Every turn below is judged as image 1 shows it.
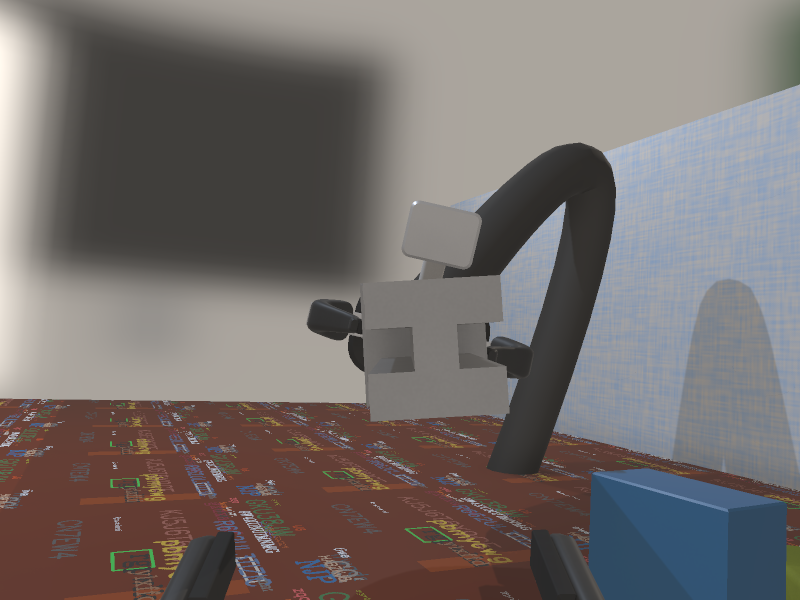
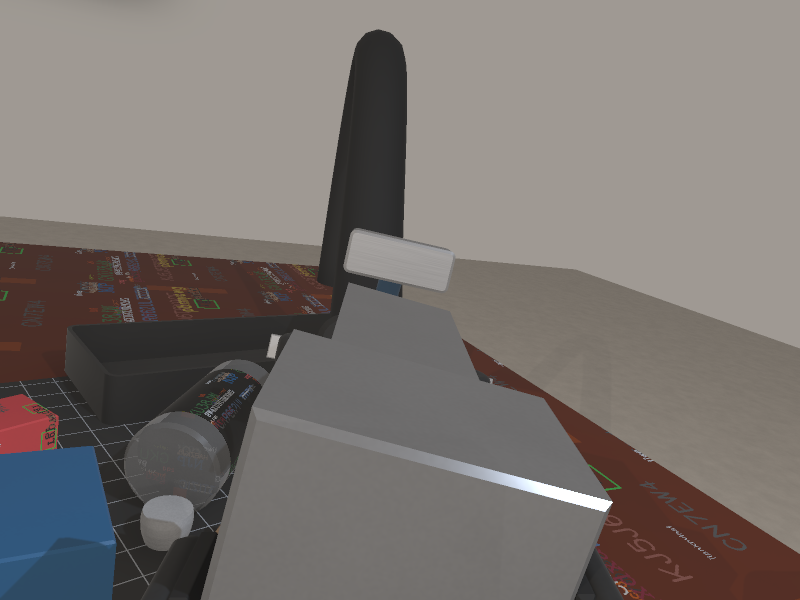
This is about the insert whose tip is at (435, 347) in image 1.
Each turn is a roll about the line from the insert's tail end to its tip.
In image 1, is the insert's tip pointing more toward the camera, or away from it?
Toward
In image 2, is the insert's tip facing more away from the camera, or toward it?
Away
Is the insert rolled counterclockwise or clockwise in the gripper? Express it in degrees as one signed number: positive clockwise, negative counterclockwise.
-16
